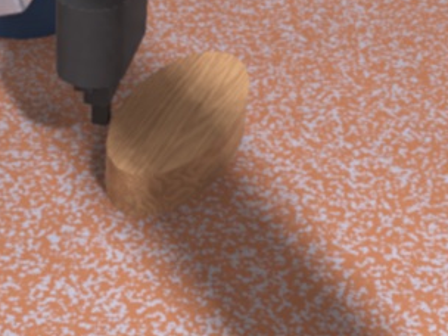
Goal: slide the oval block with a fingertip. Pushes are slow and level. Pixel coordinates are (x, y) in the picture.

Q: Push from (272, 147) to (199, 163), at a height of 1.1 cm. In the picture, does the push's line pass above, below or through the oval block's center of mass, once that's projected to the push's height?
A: Below it

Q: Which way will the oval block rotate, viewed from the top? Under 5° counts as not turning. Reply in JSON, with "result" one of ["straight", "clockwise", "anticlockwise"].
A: {"result": "clockwise"}
